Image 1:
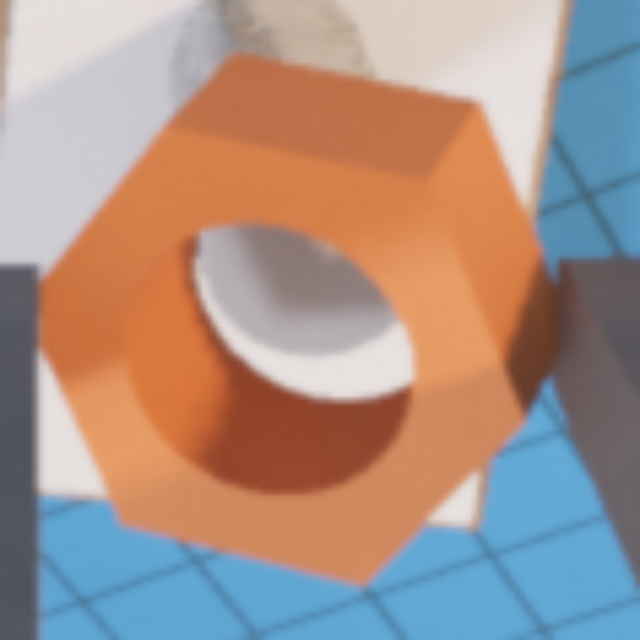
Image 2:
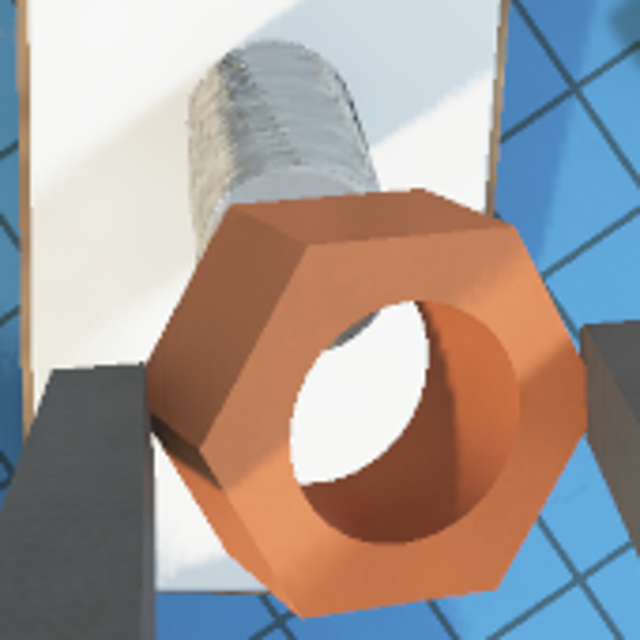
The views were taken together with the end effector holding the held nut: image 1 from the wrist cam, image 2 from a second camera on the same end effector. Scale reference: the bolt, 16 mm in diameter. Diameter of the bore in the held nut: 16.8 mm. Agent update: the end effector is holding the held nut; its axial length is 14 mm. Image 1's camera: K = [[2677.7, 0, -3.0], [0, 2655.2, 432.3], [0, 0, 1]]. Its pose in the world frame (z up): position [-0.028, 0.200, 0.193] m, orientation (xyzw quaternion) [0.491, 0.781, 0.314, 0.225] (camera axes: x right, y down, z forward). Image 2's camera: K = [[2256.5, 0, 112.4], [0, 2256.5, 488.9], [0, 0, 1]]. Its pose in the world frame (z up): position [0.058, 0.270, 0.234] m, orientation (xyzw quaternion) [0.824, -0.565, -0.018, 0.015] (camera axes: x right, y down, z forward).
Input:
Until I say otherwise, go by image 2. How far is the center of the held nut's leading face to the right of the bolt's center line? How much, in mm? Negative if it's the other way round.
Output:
+0.3
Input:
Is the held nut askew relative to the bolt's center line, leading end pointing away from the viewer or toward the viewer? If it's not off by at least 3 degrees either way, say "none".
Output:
none
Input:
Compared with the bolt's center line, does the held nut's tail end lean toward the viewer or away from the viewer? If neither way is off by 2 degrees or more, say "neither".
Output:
neither
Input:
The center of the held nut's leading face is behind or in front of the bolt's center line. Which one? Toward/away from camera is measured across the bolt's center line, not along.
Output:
Behind
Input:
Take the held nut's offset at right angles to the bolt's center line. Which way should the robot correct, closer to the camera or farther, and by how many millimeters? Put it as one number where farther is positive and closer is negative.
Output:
-3.7 mm
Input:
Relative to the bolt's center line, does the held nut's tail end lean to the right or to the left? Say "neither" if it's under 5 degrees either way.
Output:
Right
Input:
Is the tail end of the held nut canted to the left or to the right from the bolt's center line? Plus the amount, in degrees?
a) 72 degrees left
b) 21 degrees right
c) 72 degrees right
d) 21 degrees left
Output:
b
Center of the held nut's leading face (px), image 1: [329, 271]
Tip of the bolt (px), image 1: [318, 252]
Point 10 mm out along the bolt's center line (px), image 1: [333, 307]
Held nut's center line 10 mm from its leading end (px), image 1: [283, 337]
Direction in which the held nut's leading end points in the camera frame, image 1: [0.37, -0.43, 0.83]
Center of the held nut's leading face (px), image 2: [321, 371]
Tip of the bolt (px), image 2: [297, 264]
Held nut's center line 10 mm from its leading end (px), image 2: [383, 410]
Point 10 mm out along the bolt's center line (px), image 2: [306, 308]
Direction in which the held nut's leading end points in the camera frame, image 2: [-0.33, -0.31, 0.89]
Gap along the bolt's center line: 13.4 mm
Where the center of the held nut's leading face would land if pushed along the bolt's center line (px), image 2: [309, 309]
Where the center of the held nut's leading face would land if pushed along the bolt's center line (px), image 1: [309, 199]
